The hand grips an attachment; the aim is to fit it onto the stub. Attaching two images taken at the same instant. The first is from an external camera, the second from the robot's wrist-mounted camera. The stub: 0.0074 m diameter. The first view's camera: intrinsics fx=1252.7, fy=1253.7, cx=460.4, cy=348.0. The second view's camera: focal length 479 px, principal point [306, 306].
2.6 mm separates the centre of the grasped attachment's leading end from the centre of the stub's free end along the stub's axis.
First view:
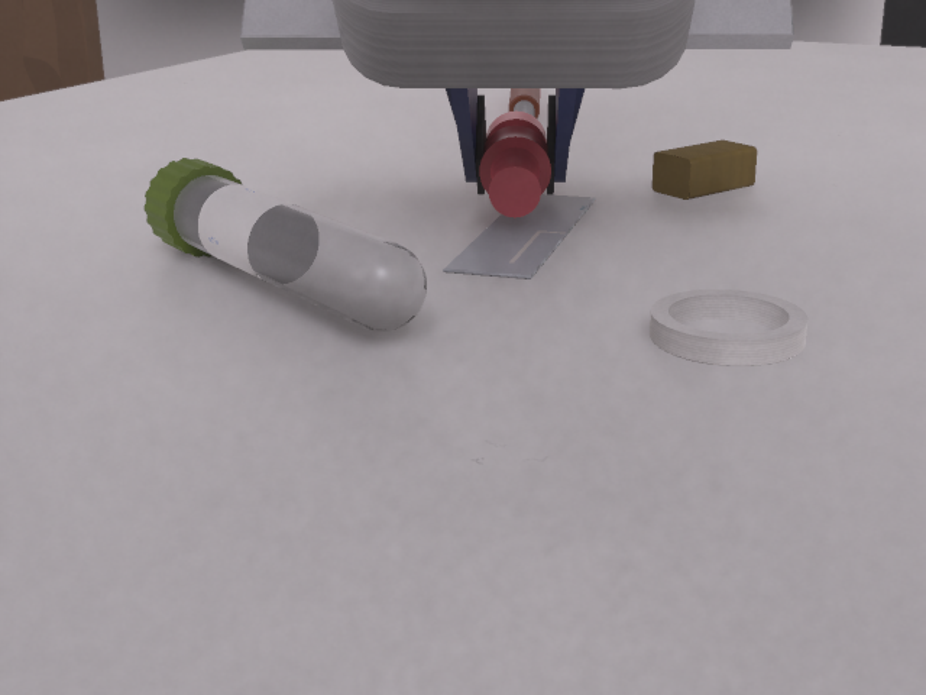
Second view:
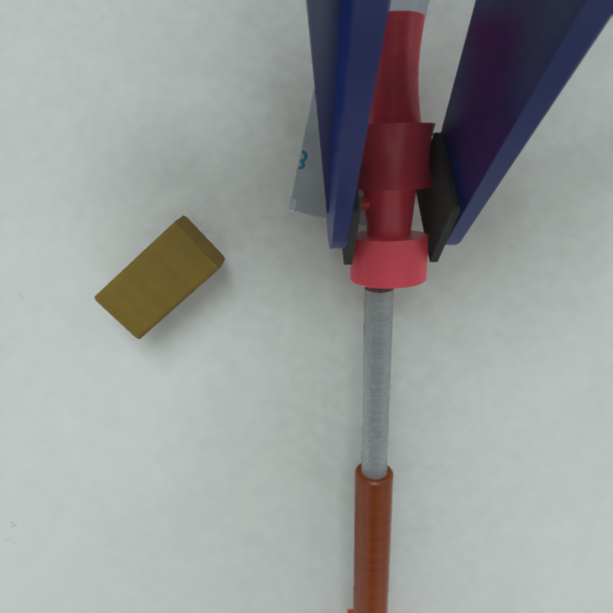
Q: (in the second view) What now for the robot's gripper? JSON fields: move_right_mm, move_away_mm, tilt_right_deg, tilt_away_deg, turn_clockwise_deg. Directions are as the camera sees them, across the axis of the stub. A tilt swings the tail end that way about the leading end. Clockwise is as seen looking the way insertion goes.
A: {"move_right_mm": -2.1, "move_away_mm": 0.7, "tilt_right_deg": 1, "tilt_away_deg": -2, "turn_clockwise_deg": 0}
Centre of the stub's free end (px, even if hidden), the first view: [522, 143]
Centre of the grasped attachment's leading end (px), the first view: [515, 141]
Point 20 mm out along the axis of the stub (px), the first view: [521, 157]
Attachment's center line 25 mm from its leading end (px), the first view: [515, 162]
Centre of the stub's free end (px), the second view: [379, 288]
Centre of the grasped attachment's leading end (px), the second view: [387, 279]
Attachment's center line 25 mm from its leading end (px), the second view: [389, 174]
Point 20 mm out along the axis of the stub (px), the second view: [381, 207]
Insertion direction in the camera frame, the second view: [0.02, 0.95, 0.32]
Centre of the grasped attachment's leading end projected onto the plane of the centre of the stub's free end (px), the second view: [387, 289]
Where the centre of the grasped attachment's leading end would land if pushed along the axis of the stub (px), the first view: [516, 139]
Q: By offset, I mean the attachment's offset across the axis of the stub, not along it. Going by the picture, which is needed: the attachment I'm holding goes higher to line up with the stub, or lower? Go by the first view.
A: lower
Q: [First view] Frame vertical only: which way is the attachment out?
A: Toward the top
